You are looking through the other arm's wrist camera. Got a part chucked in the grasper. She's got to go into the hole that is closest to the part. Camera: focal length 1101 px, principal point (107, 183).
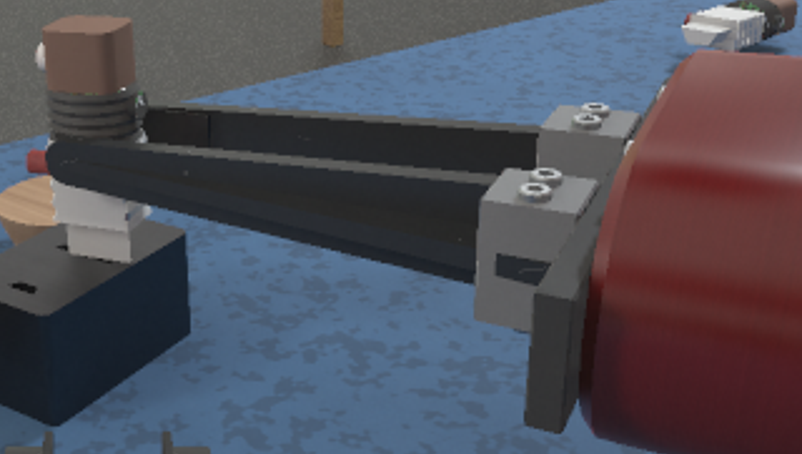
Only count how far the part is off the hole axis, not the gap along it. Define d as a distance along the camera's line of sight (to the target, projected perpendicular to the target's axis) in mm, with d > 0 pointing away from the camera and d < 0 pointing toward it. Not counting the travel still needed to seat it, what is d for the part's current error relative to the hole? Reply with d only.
-3.1
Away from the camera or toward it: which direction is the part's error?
Toward the camera.
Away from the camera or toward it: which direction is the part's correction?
Away from the camera.
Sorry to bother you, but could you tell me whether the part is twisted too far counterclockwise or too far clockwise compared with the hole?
Counterclockwise
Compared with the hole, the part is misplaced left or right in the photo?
Right
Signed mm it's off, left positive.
-3.7 mm
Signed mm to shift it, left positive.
3.7 mm
